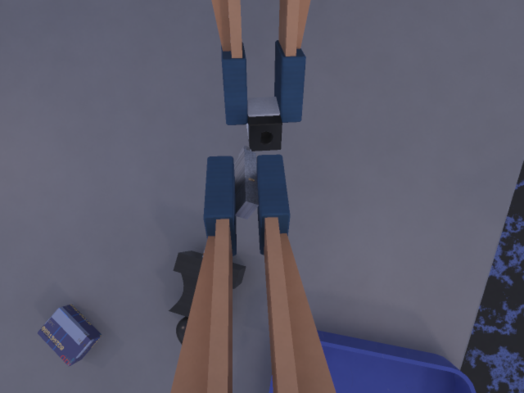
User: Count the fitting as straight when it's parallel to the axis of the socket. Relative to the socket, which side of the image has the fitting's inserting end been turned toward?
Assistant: Right
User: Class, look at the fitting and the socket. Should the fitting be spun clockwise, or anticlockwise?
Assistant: anticlockwise
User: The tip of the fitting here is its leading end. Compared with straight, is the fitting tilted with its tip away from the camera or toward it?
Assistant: It's tilted with its tip toward the camera.
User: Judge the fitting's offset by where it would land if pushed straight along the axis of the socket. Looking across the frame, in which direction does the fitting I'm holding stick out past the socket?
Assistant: To the left.
